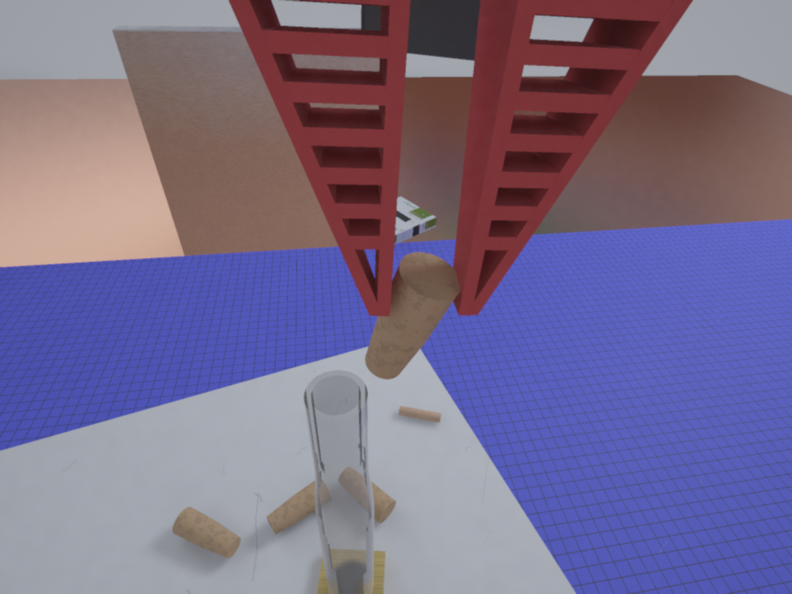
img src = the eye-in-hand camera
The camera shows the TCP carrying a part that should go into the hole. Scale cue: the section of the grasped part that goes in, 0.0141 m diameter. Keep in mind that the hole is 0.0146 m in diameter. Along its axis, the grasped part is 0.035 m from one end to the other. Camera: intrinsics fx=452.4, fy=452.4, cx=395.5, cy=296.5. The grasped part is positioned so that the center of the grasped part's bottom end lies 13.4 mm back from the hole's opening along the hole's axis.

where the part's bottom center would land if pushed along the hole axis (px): (383, 392)
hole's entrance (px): (336, 394)
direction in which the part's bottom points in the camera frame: [-0.32, 0.65, 0.69]
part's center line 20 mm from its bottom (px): (407, 317)
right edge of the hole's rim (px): (360, 393)
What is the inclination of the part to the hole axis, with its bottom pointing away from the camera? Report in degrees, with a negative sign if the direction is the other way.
8
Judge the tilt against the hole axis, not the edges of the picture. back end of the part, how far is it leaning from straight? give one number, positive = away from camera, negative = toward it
-8°
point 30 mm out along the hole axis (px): (330, 319)
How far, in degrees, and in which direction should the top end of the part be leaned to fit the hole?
16° to the left
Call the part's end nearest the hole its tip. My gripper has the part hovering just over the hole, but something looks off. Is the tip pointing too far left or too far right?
Too far left.
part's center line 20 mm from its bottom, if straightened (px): (385, 308)
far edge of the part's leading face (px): (383, 346)
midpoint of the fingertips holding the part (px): (421, 303)
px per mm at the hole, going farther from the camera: 2.7
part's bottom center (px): (383, 362)
